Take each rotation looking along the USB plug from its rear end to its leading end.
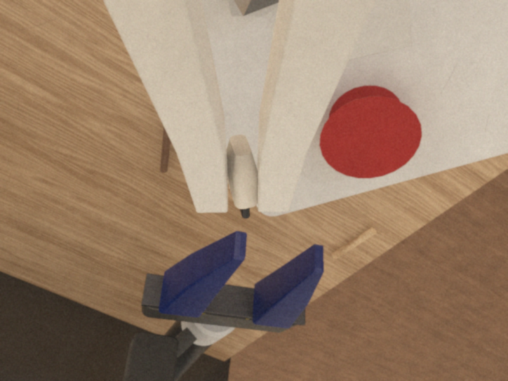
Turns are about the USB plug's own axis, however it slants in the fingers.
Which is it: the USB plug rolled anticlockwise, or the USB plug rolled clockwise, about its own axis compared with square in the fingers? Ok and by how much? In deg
Anticlockwise, 13°
